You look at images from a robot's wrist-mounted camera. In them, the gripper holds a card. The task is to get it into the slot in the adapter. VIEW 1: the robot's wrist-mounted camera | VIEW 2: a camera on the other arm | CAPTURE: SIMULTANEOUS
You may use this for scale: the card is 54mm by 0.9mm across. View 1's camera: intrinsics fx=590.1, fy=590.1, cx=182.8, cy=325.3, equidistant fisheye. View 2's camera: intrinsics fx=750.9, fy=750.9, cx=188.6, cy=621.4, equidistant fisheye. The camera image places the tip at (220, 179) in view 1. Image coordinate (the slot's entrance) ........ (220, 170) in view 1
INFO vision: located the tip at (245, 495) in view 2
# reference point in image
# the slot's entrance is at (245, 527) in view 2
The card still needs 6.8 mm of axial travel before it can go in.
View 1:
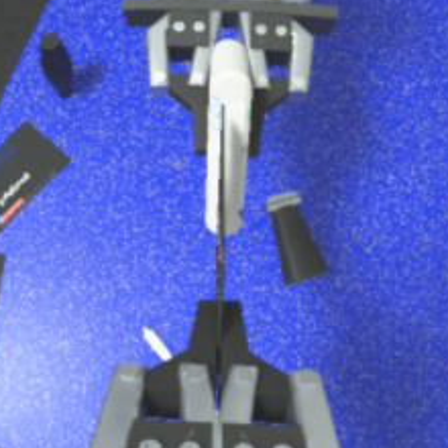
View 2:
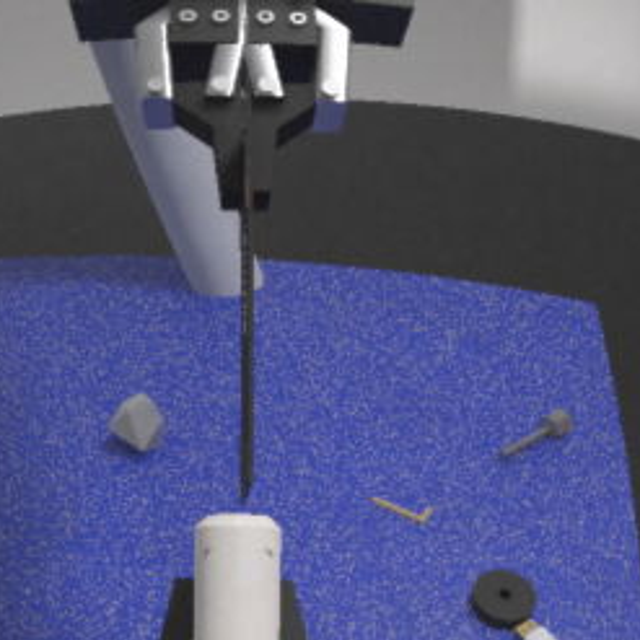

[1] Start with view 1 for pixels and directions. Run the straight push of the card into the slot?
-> Yes. It's lined up and straight, so guide it straight in.
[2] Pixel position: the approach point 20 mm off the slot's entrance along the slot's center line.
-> (220, 198)
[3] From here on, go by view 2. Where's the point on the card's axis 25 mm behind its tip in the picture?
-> (246, 381)
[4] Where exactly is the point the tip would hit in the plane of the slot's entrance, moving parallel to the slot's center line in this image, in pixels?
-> (245, 527)
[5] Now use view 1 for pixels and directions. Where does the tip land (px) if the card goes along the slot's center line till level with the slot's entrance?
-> (220, 170)
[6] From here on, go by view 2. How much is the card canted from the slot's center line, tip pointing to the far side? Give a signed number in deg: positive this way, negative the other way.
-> 0
